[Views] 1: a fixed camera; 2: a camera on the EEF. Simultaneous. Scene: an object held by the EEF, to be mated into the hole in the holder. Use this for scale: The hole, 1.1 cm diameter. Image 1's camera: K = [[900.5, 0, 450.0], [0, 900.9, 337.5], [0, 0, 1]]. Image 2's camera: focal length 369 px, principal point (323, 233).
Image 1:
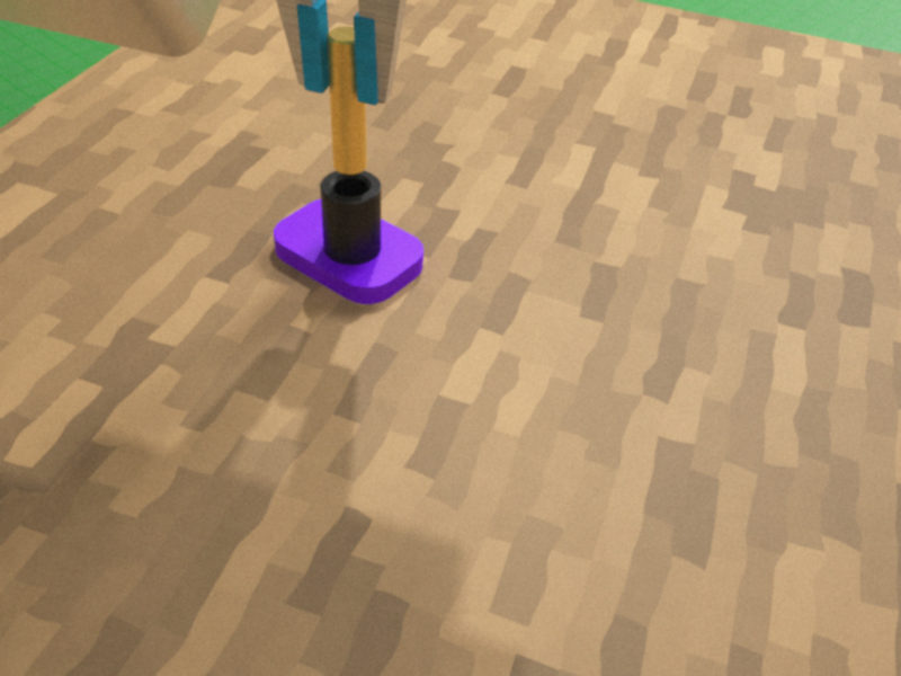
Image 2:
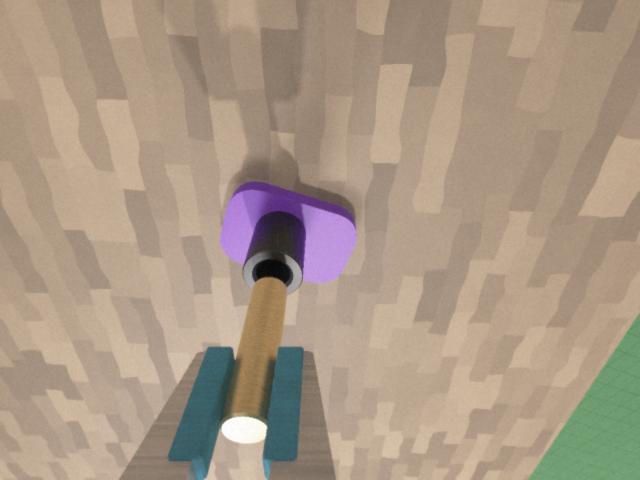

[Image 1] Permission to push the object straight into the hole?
Yes. It's lined up and straight, so push it straight in.
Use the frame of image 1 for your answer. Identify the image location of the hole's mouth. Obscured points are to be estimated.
(350, 184)
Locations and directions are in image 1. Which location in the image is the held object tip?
(350, 166)
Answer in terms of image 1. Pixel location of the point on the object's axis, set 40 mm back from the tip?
(346, 42)
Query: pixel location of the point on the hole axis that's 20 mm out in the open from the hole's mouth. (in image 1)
(349, 128)
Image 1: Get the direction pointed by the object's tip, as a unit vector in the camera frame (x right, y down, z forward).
[-0.05, 0.72, 0.69]
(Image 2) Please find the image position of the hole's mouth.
(272, 275)
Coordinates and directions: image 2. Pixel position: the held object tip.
(270, 289)
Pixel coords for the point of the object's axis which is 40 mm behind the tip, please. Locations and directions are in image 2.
(247, 417)
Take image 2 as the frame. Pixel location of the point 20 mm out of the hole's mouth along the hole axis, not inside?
(264, 322)
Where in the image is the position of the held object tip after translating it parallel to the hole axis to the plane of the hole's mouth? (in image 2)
(272, 275)
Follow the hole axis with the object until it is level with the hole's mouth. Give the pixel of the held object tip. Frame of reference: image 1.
(350, 184)
